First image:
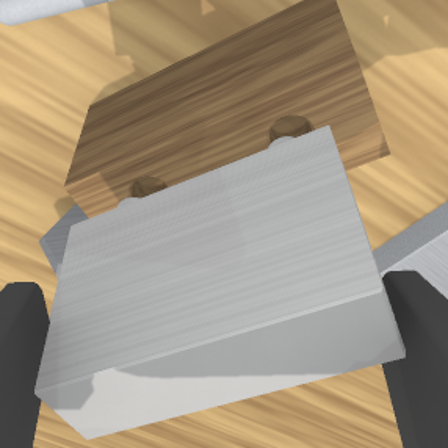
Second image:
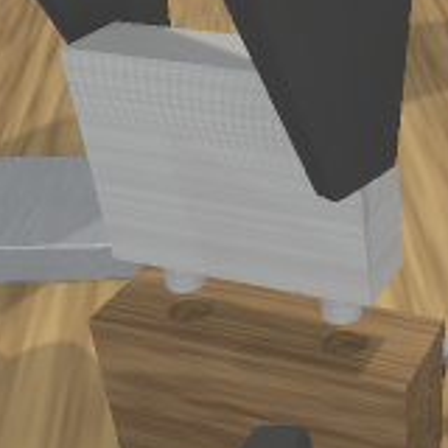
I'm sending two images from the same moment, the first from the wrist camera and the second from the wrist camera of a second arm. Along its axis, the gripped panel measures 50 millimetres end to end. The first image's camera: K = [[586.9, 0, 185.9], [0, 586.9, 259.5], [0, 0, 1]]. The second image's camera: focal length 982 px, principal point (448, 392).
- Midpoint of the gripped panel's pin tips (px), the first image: (206, 182)
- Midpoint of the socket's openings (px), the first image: (216, 166)
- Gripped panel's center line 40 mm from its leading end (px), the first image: (211, 326)
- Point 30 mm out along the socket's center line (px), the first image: (215, 260)
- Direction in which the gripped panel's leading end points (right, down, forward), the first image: [0.01, -0.68, 0.73]
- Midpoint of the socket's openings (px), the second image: (265, 324)
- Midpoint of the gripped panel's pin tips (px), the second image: (263, 300)
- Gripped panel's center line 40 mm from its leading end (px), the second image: (233, 106)
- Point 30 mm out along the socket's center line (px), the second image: (251, 192)
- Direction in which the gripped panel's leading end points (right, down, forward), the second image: [0.02, 0.79, 0.62]
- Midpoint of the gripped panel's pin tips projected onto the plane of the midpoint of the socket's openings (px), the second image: (266, 331)
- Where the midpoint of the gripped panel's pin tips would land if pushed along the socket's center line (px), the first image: (207, 161)
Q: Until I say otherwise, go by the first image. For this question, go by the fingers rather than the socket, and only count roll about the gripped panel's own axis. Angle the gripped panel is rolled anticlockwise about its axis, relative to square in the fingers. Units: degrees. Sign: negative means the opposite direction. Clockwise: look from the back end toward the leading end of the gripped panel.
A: +22.8
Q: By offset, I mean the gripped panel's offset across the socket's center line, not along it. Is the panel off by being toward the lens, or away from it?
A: Toward the lens, 1.4 mm.
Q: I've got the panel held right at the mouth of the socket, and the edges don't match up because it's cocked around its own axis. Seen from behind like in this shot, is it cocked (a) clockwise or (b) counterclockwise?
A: a
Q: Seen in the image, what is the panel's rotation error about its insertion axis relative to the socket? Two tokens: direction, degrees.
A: clockwise 2.5
